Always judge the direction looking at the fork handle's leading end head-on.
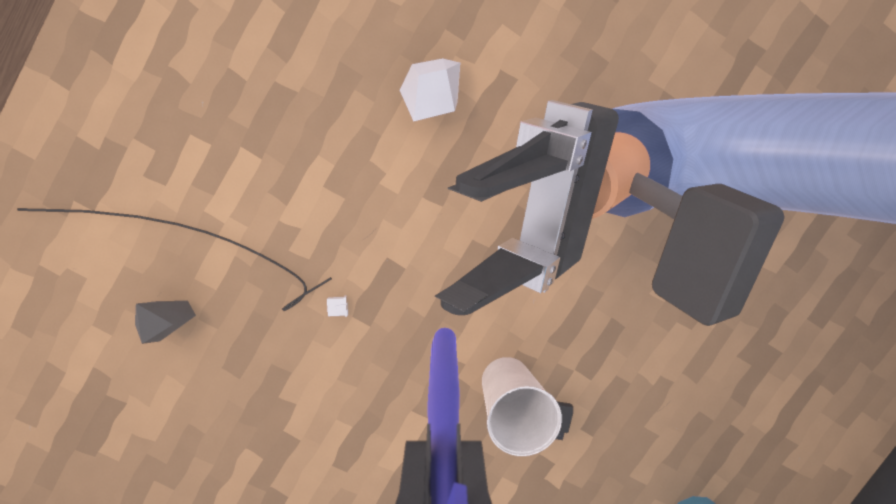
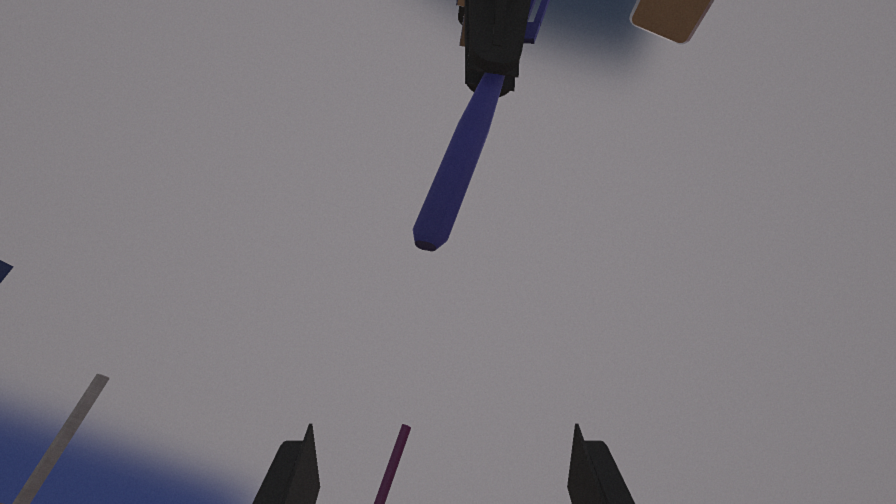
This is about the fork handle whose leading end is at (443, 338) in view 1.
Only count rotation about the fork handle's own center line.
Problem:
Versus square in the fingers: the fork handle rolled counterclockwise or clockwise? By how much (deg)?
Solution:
counterclockwise, 17.0°

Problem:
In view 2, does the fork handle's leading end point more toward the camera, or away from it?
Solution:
toward
